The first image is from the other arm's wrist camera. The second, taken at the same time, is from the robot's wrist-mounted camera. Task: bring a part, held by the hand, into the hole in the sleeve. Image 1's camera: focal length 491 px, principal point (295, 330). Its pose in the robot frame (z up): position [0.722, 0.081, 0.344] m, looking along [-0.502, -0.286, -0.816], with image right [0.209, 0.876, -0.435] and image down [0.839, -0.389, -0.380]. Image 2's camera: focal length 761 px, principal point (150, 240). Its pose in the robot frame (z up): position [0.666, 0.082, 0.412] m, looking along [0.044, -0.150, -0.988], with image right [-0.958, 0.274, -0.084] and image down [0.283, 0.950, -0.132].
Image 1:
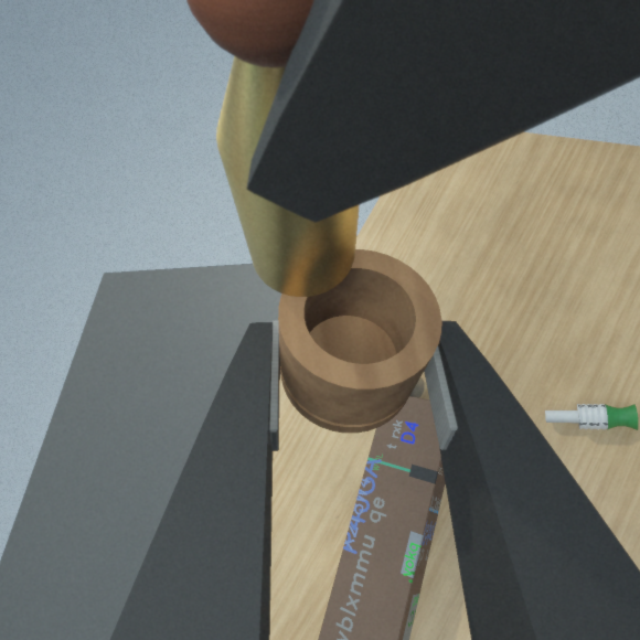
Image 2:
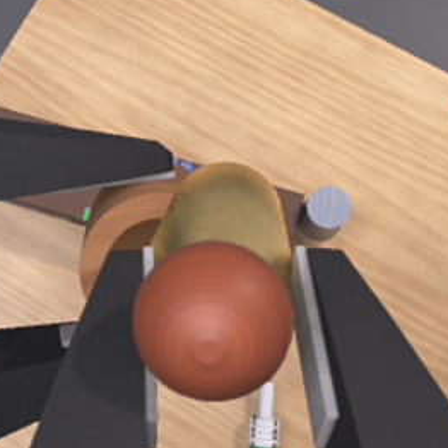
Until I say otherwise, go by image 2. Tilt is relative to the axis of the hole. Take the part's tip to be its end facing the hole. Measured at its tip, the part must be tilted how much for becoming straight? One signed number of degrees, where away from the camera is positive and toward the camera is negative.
-6°

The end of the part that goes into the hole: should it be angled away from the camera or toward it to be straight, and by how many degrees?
Toward the camera, 6°

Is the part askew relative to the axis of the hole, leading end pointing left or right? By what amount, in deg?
7 degrees right

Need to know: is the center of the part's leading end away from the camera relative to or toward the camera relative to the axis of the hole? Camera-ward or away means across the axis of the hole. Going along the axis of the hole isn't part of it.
toward

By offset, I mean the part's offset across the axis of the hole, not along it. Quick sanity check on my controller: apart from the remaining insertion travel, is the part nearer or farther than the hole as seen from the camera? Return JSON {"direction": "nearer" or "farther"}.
{"direction": "nearer"}

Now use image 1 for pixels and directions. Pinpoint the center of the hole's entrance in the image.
(359, 313)

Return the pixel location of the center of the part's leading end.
(303, 251)

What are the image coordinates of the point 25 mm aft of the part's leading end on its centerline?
(294, 171)

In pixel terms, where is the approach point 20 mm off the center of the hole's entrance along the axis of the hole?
(374, 250)

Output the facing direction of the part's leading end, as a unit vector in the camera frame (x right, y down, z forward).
[0.07, 0.37, 0.93]

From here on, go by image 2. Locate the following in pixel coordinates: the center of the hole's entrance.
(160, 271)

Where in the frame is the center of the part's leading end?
(225, 216)

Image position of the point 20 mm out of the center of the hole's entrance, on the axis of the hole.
(164, 311)

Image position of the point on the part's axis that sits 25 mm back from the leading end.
(221, 250)

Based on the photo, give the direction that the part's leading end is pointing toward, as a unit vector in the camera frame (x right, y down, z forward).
[0.12, -0.25, 0.96]

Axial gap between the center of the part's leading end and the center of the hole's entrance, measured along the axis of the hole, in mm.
3.0 mm

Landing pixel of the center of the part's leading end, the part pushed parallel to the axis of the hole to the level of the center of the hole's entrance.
(223, 212)

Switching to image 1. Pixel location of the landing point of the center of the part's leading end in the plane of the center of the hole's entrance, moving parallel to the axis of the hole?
(302, 260)

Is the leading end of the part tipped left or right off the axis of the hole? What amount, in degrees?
3 degrees right
